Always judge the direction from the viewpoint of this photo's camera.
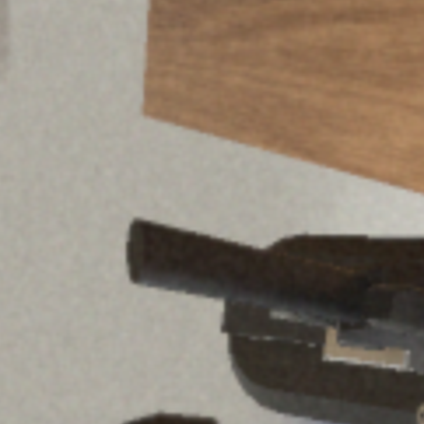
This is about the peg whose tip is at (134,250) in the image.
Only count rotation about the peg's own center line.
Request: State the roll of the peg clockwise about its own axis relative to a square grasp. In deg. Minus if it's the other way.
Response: -10
